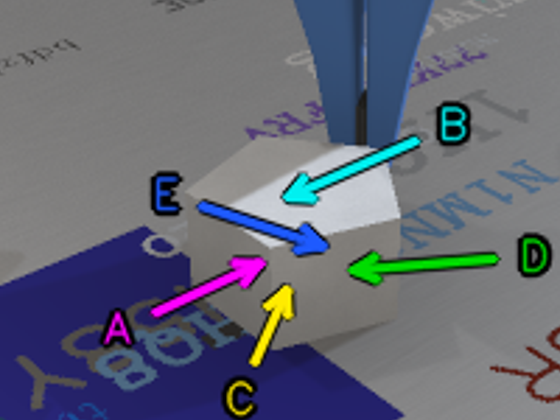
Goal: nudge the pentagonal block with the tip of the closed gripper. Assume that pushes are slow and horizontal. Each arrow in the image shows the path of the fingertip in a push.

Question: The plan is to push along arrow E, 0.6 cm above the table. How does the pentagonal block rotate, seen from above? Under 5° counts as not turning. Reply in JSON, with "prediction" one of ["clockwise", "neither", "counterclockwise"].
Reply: {"prediction": "clockwise"}
